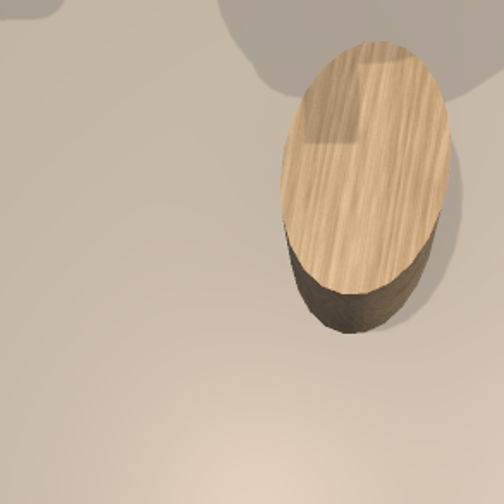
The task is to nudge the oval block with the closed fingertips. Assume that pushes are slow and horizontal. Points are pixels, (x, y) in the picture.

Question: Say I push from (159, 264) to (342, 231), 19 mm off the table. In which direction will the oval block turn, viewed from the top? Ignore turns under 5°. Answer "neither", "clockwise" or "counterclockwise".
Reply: counterclockwise
